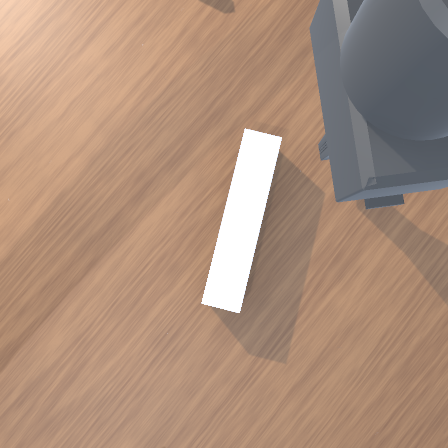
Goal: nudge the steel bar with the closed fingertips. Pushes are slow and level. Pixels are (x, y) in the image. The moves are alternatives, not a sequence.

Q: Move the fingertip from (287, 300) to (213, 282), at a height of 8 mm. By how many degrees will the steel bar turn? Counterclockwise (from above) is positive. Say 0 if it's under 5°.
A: -23

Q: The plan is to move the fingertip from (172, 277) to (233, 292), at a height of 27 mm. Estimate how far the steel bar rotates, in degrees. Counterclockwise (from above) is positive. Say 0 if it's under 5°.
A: 19

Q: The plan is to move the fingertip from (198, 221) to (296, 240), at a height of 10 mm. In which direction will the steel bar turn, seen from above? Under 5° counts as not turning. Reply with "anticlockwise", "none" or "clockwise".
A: anticlockwise

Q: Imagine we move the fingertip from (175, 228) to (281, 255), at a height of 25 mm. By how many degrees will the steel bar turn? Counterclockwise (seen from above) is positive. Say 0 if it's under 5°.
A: 45

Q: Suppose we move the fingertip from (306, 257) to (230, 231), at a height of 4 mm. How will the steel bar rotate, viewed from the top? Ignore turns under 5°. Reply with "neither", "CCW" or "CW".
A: CW

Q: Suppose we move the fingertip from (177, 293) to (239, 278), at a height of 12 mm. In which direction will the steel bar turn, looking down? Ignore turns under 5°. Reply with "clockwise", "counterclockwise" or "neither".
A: counterclockwise

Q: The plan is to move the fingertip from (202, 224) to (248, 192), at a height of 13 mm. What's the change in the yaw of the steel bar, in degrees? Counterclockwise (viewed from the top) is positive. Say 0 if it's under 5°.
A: -13

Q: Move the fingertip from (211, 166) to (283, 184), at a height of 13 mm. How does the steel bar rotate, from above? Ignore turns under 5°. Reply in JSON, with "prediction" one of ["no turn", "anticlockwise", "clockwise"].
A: {"prediction": "clockwise"}

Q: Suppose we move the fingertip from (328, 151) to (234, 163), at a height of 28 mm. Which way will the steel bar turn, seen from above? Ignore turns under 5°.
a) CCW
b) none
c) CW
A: a

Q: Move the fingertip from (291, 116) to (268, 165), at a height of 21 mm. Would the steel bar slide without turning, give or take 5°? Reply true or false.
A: true
